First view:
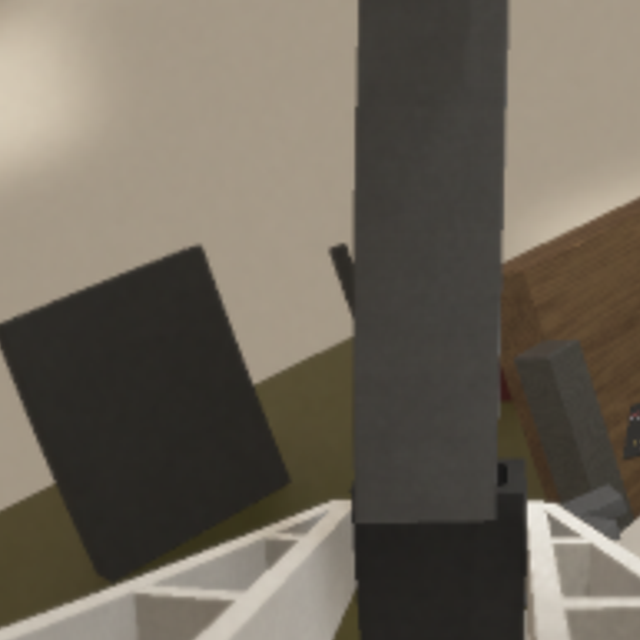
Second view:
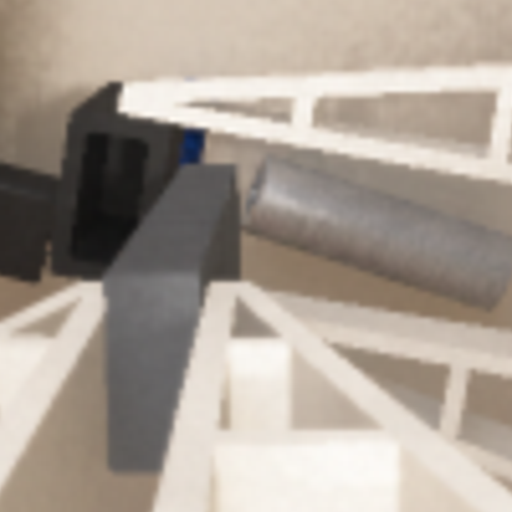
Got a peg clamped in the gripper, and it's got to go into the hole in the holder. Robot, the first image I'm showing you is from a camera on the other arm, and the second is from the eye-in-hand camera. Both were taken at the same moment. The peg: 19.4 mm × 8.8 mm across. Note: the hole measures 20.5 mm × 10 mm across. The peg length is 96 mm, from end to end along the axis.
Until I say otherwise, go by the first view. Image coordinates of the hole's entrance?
(441, 474)
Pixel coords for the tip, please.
(423, 510)
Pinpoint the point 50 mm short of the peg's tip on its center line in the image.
(428, 148)
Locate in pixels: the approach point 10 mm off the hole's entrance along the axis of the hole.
(439, 413)
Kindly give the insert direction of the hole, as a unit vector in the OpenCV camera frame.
[0.00, 0.99, 0.17]
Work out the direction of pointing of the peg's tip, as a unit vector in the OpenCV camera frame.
[-0.03, 0.99, 0.14]
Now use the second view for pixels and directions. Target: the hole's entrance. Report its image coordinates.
(108, 200)
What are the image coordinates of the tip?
(211, 226)
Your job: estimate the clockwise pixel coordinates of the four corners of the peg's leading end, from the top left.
(181, 164), (239, 163), (240, 287), (183, 287)
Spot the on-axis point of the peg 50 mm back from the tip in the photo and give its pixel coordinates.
(187, 285)
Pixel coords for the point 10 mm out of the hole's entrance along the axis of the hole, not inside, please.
(101, 211)
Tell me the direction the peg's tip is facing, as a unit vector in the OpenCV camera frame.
[0.03, 0.01, 1.00]
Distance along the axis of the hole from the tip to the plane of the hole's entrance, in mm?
1 mm
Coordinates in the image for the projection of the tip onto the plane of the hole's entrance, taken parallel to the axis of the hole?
(211, 225)
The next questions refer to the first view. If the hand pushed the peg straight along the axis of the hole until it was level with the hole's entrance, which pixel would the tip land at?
(423, 514)
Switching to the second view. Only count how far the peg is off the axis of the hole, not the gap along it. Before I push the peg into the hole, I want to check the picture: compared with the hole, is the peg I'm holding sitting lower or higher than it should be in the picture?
lower
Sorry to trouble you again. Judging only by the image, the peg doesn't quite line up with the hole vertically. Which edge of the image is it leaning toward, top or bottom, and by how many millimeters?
Bottom, 4 mm
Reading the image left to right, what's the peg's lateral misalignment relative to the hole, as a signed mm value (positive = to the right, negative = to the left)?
+16 mm
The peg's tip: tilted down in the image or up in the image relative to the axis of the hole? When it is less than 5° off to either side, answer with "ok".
ok
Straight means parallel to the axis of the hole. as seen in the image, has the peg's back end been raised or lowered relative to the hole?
it's been raised.
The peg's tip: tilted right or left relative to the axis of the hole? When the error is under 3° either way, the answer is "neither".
neither
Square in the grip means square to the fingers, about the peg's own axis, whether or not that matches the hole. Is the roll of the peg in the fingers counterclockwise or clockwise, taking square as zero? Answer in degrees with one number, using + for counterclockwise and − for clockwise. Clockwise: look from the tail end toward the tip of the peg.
0
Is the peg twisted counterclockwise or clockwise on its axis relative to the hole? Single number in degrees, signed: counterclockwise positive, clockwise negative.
+9
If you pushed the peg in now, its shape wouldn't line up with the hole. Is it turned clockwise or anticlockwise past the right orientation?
It's turned anticlockwise past it.
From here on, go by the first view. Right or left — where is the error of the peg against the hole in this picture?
Left
